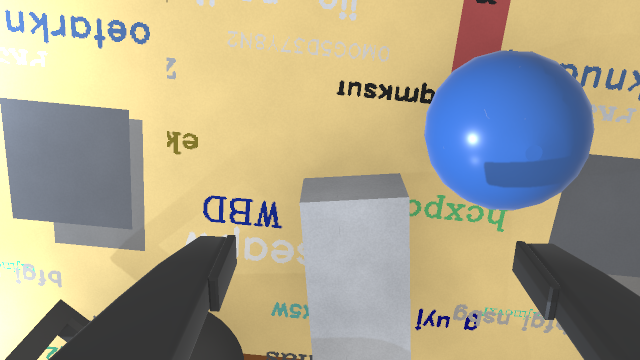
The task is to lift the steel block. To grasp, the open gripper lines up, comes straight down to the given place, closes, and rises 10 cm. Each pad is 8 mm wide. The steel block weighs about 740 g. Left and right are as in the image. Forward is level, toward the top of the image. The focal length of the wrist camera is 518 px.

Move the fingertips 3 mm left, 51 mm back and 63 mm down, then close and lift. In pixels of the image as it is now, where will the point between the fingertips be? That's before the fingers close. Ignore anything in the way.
[350, 294]

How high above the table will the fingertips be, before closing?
36 mm

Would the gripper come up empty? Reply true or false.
true

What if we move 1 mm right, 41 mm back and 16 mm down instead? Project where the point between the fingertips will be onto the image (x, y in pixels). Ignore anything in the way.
[369, 349]

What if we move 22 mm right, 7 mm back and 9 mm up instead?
[471, 297]

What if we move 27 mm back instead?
[370, 342]
